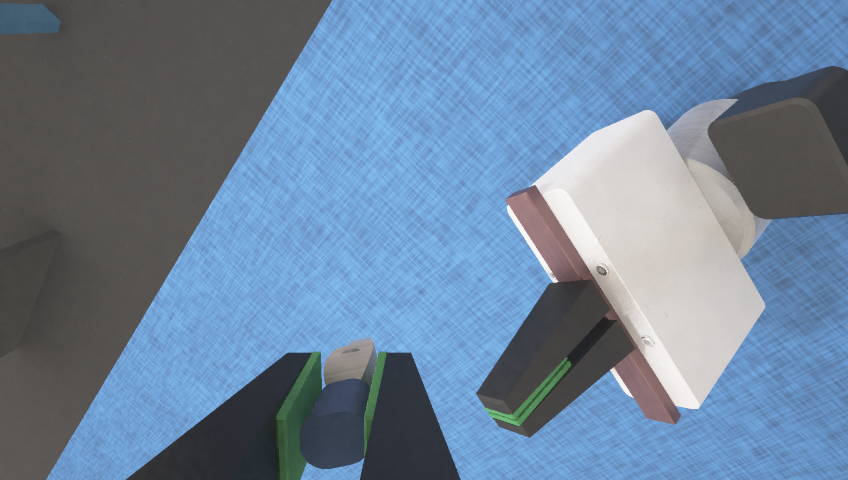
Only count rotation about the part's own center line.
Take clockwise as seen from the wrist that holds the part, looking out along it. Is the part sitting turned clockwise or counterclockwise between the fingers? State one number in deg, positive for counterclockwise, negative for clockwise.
+13

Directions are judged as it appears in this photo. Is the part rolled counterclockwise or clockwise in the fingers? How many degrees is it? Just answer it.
13 degrees counterclockwise

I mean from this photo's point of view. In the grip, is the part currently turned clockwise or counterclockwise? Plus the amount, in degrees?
13 degrees counterclockwise
